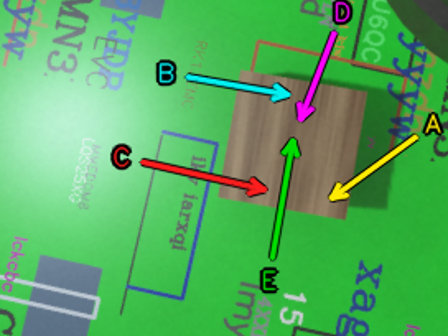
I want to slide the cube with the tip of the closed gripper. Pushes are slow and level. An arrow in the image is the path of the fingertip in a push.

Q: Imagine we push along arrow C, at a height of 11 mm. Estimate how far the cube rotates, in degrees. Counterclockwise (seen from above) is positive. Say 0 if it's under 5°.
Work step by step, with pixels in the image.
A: The push goes from [143, 162] to [263, 189].
In the image, it goes mostly right.
The center of mass is at [292, 142].
The push's line passes below the center of mass.
Pushing right, below the center of mass, turns it counterclockwise.
Answer: 29
